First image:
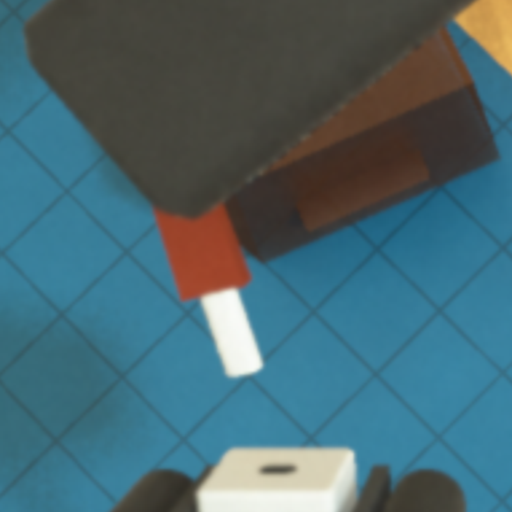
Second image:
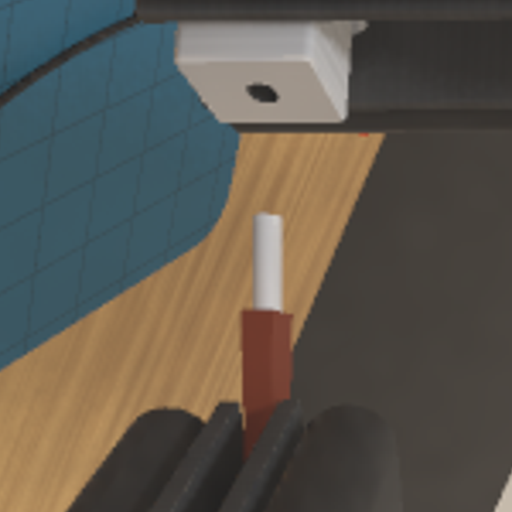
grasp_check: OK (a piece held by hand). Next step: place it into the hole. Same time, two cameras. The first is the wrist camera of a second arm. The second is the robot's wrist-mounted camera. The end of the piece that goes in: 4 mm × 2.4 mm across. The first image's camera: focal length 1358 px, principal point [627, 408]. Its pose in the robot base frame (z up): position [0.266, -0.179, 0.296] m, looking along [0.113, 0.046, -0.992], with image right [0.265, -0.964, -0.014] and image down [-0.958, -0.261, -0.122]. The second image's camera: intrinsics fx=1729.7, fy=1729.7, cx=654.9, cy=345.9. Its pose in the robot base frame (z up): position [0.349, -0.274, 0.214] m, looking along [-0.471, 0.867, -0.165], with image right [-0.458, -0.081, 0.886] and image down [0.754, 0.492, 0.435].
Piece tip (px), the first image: [245, 370]
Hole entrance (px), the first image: [277, 469]
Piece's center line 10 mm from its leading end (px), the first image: [215, 286]
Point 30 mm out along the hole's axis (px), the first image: [253, 211]
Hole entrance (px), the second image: [262, 93]
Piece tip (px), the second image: [266, 216]
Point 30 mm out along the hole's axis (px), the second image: [239, 384]
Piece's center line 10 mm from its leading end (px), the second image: [267, 317]
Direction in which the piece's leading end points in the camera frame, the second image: [-0.01, -1.00, 0.06]
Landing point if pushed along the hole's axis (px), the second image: [275, 103]
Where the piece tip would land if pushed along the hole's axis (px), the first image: [255, 471]
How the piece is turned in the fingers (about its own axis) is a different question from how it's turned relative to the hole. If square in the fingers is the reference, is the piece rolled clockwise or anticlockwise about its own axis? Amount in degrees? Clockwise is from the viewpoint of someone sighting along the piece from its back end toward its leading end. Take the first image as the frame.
3° anticlockwise
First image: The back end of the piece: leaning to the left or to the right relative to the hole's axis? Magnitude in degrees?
13° left
